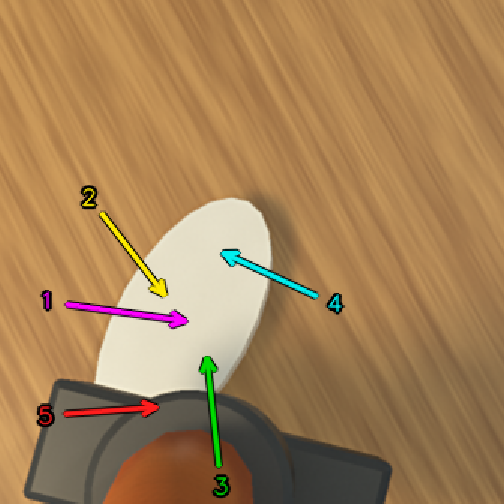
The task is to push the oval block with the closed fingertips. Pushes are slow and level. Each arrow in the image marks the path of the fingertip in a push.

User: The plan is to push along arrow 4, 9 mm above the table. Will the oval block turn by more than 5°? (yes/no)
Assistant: yes
